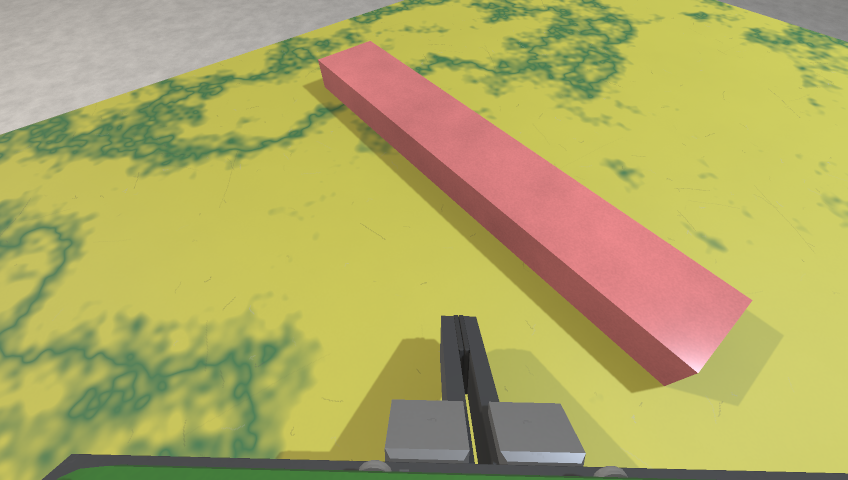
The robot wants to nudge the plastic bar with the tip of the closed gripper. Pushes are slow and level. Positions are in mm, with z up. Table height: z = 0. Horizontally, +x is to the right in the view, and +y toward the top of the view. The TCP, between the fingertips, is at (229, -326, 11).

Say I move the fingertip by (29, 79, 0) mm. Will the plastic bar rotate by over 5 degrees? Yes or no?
Yes
